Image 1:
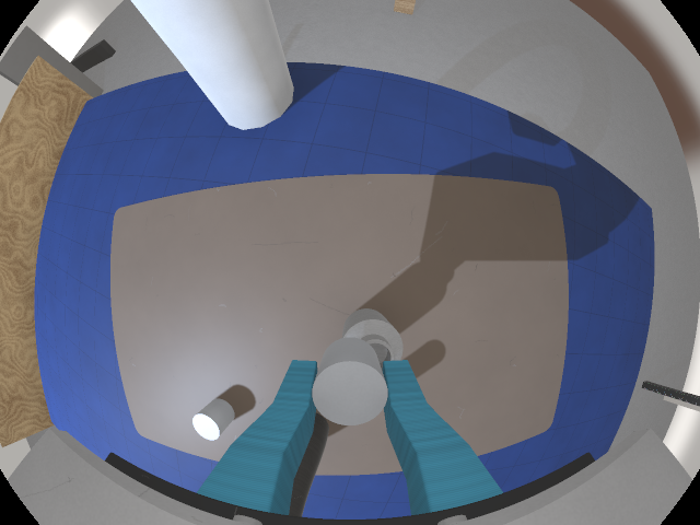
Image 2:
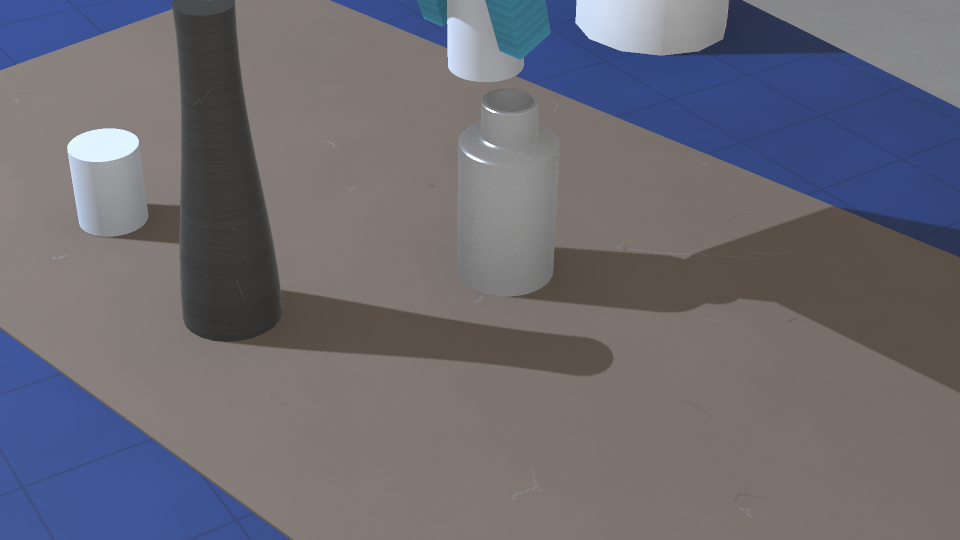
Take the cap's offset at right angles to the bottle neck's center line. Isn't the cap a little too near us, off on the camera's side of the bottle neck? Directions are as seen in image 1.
Yes
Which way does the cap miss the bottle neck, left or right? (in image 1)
left
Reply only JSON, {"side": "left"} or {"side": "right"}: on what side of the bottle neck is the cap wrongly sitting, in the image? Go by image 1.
{"side": "left"}
